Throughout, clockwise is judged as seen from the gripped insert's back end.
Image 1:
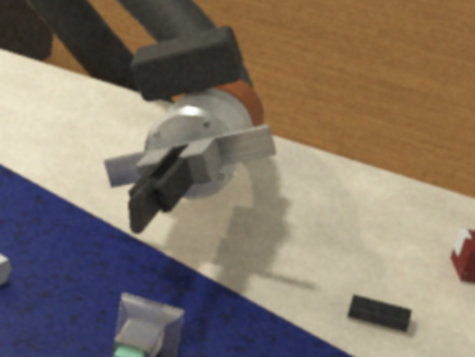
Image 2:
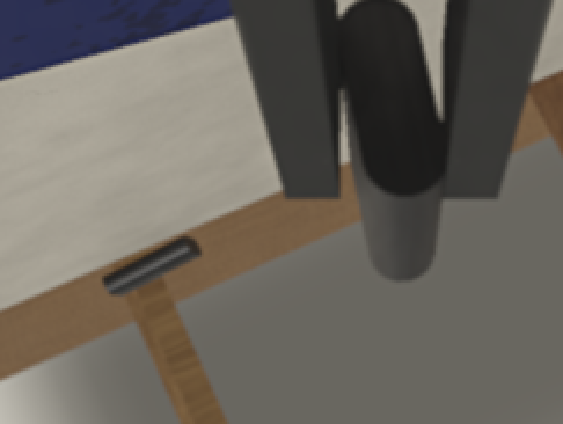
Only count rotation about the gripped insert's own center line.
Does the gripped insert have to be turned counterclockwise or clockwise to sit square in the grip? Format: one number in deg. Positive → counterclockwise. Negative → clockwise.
-11
